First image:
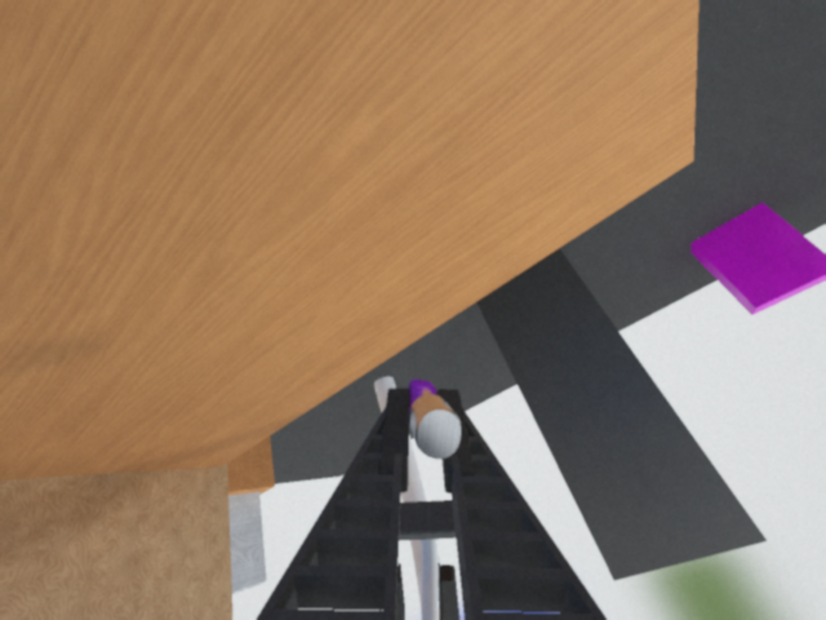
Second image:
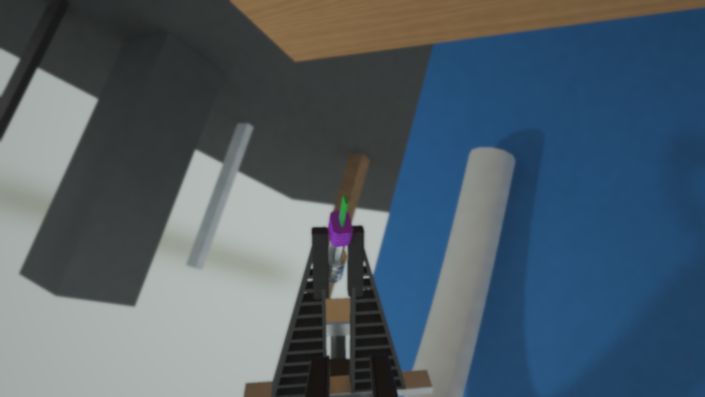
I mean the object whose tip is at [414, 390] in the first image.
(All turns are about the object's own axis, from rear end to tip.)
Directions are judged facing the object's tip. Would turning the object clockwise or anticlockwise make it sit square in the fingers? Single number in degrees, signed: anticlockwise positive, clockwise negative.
-7
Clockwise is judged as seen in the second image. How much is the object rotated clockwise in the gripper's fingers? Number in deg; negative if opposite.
-7
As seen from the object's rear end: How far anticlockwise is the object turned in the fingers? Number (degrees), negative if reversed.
-7
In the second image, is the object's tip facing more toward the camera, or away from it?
Toward
